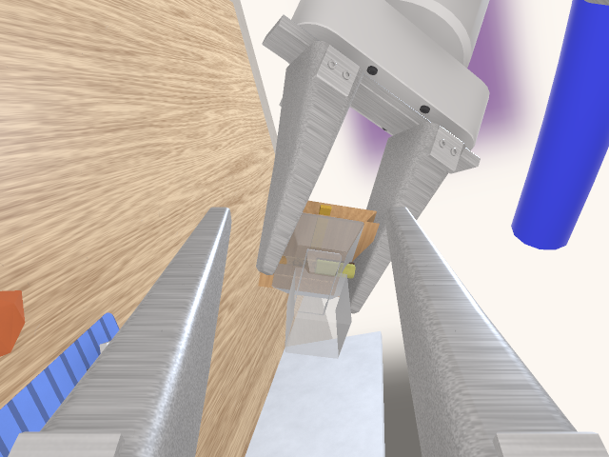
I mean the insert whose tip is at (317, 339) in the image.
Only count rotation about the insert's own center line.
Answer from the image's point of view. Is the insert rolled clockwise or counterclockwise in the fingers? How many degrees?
24 deg counterclockwise
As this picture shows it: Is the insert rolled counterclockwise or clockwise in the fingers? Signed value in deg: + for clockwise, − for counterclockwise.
-24
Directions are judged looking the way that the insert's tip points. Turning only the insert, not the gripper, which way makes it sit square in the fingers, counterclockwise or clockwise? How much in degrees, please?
24 deg counterclockwise
